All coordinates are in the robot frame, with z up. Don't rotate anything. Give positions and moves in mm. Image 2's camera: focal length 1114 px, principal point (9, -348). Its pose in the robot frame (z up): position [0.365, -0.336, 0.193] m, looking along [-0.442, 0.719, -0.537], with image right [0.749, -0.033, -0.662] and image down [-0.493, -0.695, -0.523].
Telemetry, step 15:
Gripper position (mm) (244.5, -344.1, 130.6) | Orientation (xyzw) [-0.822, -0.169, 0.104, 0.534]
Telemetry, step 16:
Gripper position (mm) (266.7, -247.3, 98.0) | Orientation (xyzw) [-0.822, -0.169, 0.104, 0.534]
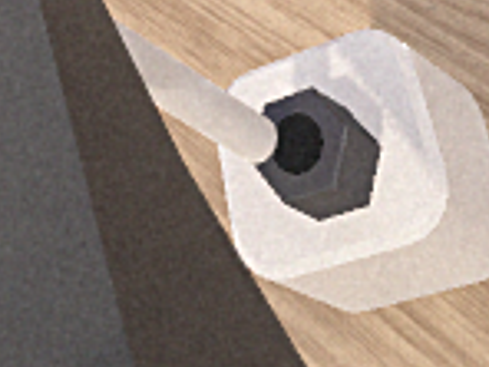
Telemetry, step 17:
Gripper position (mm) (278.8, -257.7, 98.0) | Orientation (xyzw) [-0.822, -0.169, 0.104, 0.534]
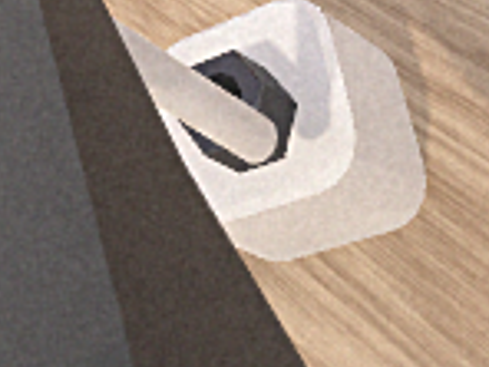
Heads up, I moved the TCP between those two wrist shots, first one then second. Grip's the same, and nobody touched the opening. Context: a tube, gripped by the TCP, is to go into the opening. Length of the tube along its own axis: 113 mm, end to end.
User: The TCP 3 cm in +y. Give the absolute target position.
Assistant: (278.8, -227.7, 98.0)
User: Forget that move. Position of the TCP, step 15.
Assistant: (244.5, -344.1, 130.6)
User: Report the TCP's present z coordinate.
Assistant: 98.0 mm
